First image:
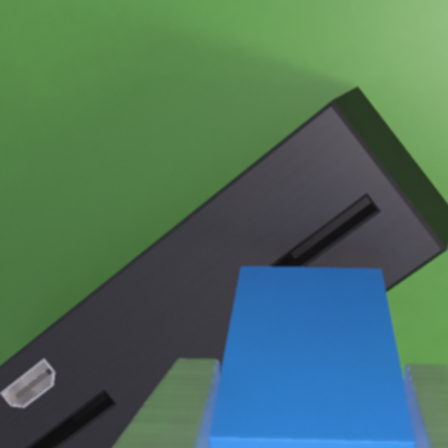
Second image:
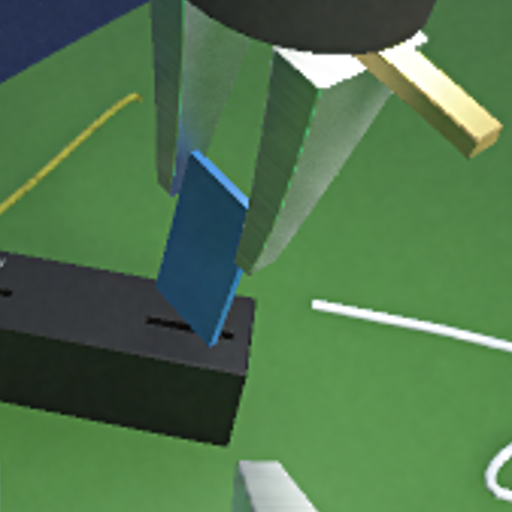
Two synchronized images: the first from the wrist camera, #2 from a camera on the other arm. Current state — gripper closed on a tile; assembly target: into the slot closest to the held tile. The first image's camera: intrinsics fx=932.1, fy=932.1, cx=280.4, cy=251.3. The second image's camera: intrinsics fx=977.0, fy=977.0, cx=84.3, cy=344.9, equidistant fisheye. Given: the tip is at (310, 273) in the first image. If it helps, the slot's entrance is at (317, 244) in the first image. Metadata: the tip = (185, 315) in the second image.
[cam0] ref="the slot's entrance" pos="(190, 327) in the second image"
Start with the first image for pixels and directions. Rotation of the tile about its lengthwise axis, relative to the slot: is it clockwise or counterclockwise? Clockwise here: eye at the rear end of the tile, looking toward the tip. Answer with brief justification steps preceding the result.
Across its tip, its midline runs from (241, 272) to (380, 275)
Matched to the slot, that would run from (257, 314) to (366, 232)
So it's rolled about 40° clockwise
Answer: Clockwise

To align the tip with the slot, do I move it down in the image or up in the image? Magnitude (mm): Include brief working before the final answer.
Tip at (310, 273), slot at (317, 244)
Gap along the axis ≈ 8.2 mm
Pushed straight in, it lands at (317, 263)
Its miss has a component of 19.7 px down in the image
Scale that way ≈ 4.46 px/mm
Offset = 19.7 / 4.46 = 4.4 mm
Answer: Up, 4.4 mm

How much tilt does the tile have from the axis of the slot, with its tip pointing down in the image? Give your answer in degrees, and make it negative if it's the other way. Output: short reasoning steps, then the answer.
Tip at (310, 273)
50 mm back along its center line: (311, 390)
If it were straight, that would be at (251, 357)
The difference has a component of 30.6 px down in the image
At about 5.9 px/mm, that's 30.6 / 5.9 = 5.2 mm
Its rear end leans asin(5.2 / 50) = 6° that way, so its tip points up in the image
Answer: -6

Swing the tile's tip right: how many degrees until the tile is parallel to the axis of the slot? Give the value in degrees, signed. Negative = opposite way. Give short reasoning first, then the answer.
Tip at (310, 273)
50 mm back along its center line: (311, 390)
If it were straight, that would be at (251, 357)
The difference has a component of 58.3 px right
At about 6.18 px/mm, that's 58.3 / 6.18 = 9.4 mm
Its rear end leans asin(9.4 / 50) = 11° that way, so its tip points left
Answer: 11
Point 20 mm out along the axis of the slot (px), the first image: (298, 268)
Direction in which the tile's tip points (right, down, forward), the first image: [0.03, -0.35, 0.94]
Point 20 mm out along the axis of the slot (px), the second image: (198, 284)
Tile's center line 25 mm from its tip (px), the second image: (199, 271)
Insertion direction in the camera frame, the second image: [-0.06, 0.70, 0.71]
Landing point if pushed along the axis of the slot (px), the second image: (181, 332)

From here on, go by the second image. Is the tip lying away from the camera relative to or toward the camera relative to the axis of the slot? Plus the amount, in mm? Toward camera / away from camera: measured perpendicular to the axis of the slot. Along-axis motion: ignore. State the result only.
Toward, 3.5 mm

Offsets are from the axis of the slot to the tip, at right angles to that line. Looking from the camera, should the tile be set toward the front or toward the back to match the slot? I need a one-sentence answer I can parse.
It should be set toward the back.

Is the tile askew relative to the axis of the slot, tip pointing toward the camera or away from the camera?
Away
